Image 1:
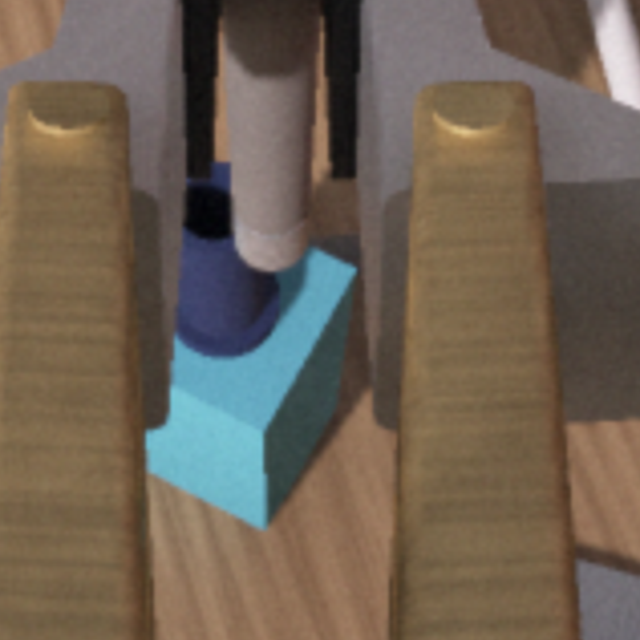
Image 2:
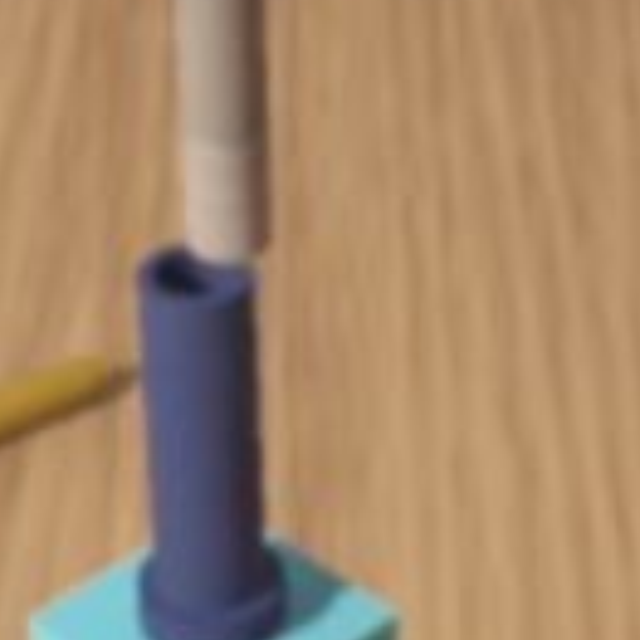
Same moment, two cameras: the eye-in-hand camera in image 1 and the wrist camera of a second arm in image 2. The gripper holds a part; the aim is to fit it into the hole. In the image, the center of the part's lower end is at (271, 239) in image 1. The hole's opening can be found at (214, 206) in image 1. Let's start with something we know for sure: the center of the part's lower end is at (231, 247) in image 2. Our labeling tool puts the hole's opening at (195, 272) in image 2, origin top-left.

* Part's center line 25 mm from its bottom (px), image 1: (271, 163)
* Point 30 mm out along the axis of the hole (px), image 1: (206, 114)
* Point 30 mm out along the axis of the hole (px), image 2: (181, 14)
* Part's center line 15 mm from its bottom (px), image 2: (225, 114)
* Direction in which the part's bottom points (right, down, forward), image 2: [0.02, 0.92, 0.40]
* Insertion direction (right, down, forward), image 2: [0.02, 0.92, 0.40]
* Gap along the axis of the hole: 8.6 mm
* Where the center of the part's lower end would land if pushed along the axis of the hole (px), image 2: (234, 320)
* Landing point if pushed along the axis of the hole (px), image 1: (271, 261)

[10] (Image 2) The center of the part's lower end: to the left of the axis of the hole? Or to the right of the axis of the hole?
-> Right

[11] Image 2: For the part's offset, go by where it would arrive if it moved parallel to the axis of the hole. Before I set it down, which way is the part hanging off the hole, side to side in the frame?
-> Right

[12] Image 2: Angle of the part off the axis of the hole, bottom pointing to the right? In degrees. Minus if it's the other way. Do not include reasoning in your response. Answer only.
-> 0

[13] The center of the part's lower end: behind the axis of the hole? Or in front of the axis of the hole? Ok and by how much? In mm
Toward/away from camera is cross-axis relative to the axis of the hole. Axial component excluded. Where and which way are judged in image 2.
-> In front, 9.4 mm

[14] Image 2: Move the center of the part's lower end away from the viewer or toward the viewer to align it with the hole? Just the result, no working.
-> Away

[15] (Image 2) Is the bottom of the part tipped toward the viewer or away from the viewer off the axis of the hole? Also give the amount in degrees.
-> 0 deg
